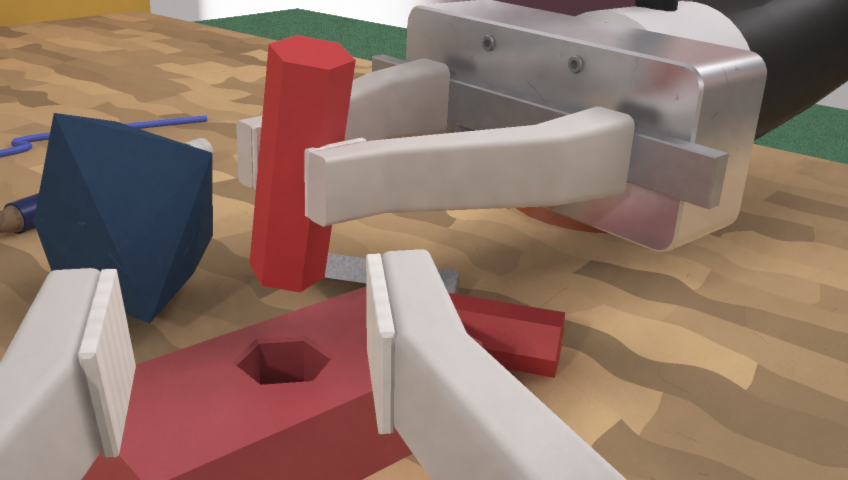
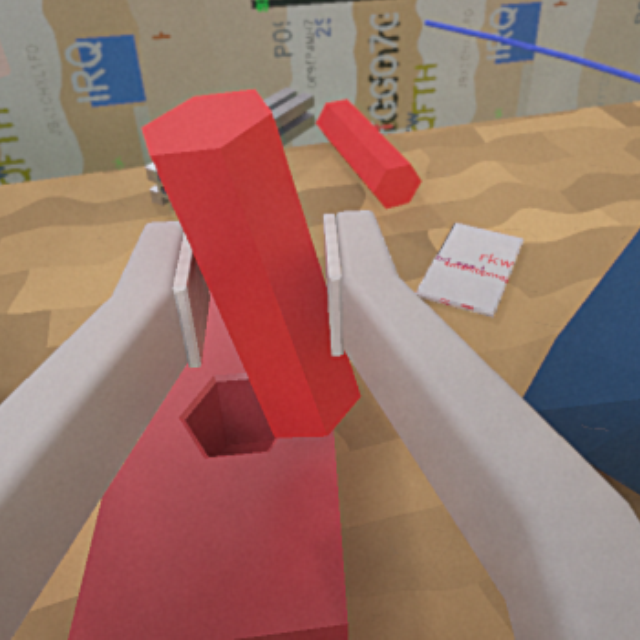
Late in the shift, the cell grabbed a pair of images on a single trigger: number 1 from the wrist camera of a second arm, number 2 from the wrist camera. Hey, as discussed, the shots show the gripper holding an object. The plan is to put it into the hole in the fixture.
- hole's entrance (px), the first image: (283, 358)
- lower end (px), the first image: (287, 270)
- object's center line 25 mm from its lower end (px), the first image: (296, 188)
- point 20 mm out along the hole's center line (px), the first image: (282, 287)
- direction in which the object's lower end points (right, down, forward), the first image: [-0.18, 0.83, 0.53]
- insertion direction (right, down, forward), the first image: [-0.05, 0.92, 0.39]
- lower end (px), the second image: (310, 398)
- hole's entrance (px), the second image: (239, 411)
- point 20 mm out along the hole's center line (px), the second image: (229, 344)
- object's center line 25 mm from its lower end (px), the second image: (274, 303)
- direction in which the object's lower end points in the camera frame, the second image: [0.17, 0.81, 0.56]
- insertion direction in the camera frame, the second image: [-0.03, 0.84, 0.55]
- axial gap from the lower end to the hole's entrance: 15.3 mm
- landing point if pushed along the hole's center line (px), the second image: (313, 449)
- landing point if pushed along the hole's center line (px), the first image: (287, 321)
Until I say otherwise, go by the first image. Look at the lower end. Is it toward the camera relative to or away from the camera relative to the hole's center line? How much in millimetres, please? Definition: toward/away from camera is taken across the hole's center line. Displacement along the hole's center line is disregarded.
away, 19.1 mm
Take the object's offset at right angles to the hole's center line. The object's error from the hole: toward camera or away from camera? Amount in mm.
Away from camera, 19.1 mm.
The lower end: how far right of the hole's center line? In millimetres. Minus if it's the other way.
+1.1
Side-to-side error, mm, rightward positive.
1.1 mm
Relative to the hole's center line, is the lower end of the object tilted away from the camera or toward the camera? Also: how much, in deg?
away, 9.9°
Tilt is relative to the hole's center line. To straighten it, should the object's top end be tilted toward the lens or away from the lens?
Away from the lens, 9.9 degrees.
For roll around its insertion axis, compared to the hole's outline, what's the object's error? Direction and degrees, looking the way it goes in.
Clockwise 13.6°
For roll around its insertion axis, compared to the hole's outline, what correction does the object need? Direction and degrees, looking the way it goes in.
Counterclockwise 13.6°
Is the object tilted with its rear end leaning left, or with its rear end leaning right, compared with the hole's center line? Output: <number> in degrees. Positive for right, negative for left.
+6.0
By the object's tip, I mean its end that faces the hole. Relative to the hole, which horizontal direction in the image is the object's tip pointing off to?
Left
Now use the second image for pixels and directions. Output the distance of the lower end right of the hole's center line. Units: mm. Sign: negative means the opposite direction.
+14.1
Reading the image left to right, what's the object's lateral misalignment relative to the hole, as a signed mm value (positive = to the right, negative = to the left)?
+14.1 mm
